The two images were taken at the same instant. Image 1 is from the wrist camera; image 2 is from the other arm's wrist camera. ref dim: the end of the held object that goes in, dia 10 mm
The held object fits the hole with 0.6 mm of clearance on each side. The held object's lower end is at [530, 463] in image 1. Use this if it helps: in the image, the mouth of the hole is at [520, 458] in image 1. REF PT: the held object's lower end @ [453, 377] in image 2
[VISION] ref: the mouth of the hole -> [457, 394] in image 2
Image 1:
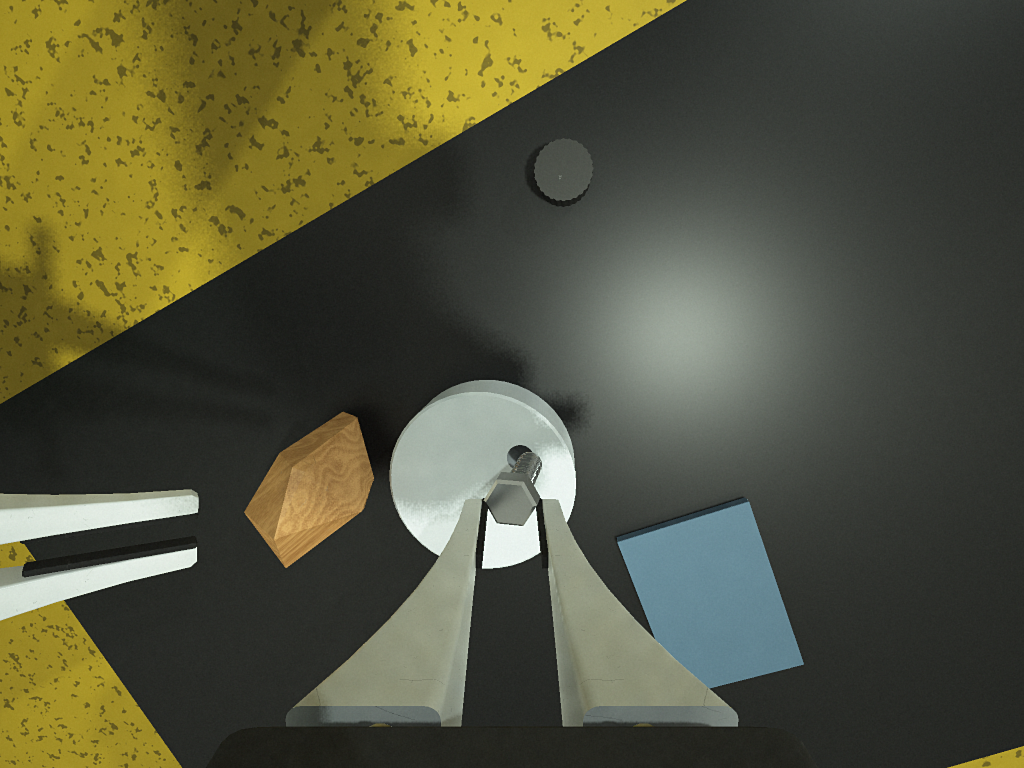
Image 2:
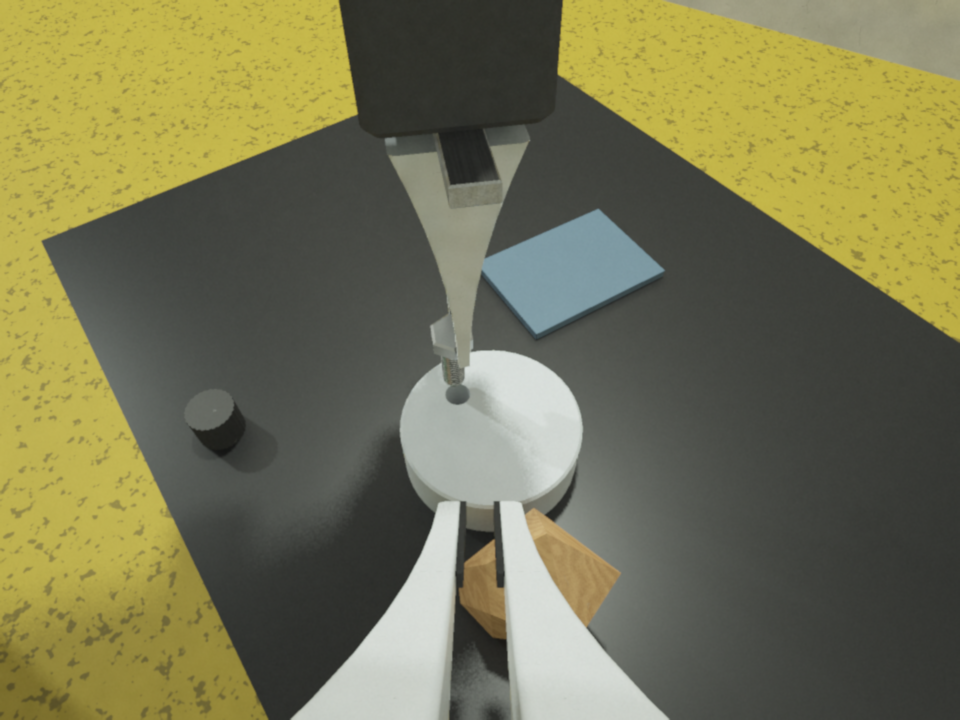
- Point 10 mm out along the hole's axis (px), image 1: [518, 467]
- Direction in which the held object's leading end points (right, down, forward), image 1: [0.21, -0.20, 0.96]
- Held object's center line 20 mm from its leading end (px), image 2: [452, 354]
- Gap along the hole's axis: 7 mm
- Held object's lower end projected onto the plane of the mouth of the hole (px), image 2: [454, 386]
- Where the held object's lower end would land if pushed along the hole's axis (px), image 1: [531, 456]

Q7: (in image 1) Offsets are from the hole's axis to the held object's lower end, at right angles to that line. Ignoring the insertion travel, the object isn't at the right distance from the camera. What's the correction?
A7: Move it farther from the camera.

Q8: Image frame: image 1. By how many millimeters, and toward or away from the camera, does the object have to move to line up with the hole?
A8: 2 mm away from the camera.

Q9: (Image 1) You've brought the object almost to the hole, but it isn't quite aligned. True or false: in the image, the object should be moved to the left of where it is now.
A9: True

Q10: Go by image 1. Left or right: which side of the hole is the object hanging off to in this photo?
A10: right

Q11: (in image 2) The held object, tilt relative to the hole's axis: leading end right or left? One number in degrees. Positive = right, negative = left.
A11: 0

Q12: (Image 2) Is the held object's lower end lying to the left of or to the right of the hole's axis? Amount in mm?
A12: 1 mm left

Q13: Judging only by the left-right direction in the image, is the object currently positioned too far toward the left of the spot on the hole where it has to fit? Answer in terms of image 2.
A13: Yes
